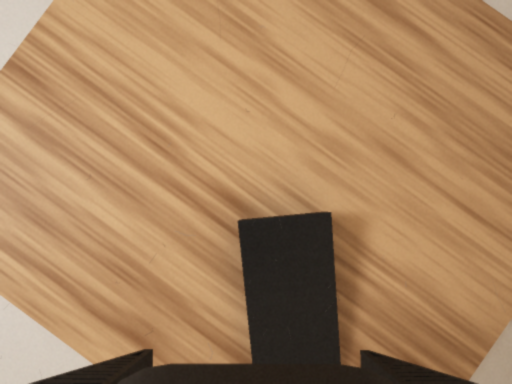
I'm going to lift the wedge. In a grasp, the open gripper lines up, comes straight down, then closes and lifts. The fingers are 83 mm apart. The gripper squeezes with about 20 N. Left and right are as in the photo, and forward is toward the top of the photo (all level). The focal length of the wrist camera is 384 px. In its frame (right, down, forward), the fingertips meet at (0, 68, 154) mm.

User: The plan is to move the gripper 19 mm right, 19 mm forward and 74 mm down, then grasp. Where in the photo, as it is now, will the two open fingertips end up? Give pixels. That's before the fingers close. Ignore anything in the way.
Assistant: (218, 278) and (358, 278)

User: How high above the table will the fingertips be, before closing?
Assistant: 21 mm

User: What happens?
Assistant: The fingers miss it, and close on air.

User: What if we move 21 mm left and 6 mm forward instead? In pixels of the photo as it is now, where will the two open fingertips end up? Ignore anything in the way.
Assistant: (101, 347) and (308, 348)

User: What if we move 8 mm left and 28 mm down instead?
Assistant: (153, 337) and (328, 338)

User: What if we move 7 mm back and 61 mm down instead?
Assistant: (182, 331) and (331, 331)

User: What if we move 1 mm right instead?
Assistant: (156, 361) and (363, 362)

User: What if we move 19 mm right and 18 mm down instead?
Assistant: (206, 345) and (391, 346)
